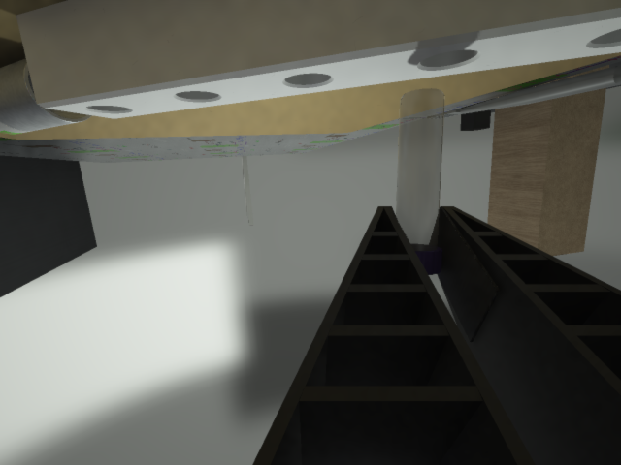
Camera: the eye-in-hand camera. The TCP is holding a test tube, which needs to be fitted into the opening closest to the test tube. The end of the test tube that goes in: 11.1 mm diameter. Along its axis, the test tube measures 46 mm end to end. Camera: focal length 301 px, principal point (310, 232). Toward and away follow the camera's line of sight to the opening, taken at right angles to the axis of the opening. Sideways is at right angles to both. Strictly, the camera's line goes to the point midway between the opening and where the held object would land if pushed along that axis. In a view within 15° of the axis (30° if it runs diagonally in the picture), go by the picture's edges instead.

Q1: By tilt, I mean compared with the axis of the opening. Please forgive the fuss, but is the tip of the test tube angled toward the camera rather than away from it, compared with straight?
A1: No
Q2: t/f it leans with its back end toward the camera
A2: true
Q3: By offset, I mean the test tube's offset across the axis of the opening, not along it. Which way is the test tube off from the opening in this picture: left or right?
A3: left
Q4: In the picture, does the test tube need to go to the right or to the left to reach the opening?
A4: It needs to go to the right.
